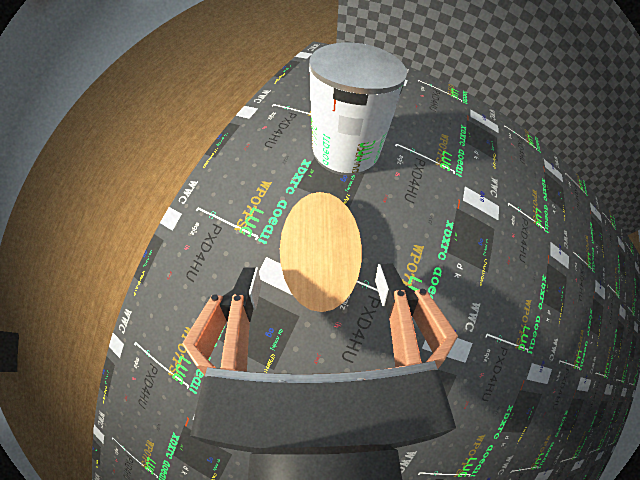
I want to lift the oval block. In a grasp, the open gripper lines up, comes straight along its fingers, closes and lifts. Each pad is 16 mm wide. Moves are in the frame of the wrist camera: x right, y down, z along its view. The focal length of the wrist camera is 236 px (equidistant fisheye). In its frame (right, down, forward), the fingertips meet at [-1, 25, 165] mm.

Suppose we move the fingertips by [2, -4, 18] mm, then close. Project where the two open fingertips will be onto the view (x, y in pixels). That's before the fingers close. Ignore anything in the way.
[267, 267] and [373, 264]

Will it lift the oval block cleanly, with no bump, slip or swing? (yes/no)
yes

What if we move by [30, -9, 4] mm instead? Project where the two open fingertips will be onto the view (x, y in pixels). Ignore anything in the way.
[302, 263] and [413, 259]

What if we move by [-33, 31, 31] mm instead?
[235, 304] and [329, 304]

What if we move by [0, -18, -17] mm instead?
[253, 251] and [382, 248]
